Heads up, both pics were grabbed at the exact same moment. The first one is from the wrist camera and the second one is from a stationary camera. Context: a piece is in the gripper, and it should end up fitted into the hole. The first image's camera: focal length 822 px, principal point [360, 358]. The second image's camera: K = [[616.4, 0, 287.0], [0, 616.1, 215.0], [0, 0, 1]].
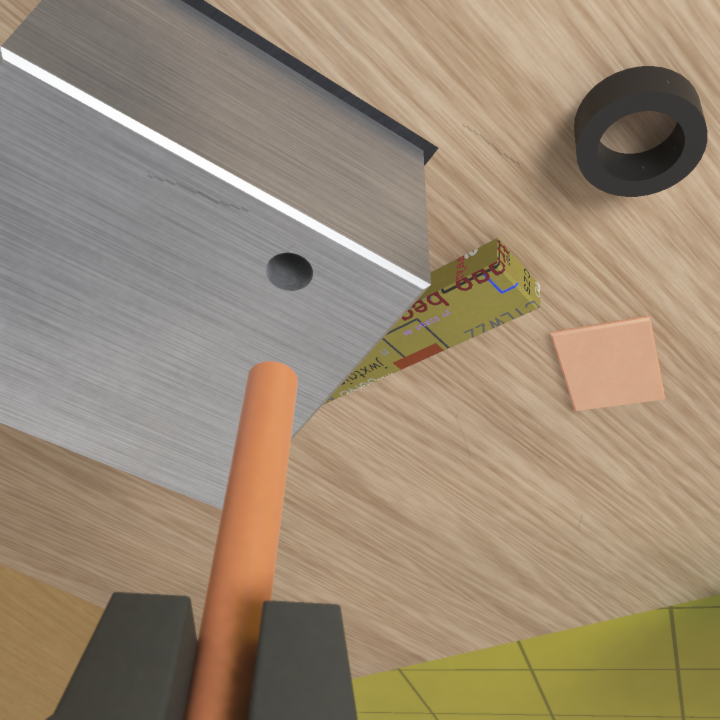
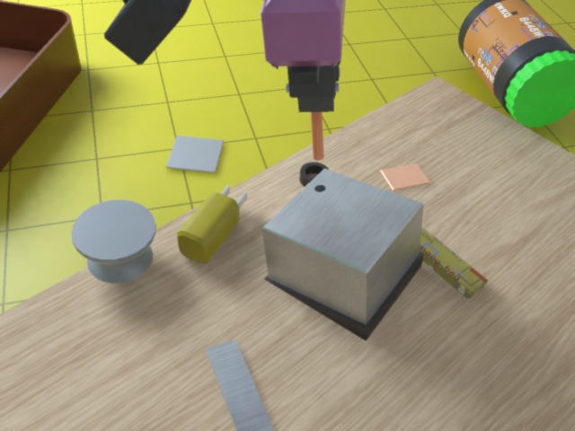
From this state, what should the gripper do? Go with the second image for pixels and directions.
It's lined up and straight, so slide it straight in.
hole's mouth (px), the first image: [289, 272]
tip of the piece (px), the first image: [272, 379]
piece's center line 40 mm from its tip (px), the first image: [225, 686]
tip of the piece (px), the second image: [318, 157]
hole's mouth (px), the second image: [320, 188]
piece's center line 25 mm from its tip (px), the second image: [316, 119]
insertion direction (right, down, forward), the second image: [0.07, 0.76, 0.65]
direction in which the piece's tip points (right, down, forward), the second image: [0.07, 0.76, 0.65]
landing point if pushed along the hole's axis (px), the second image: [320, 188]
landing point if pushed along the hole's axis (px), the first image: [289, 271]
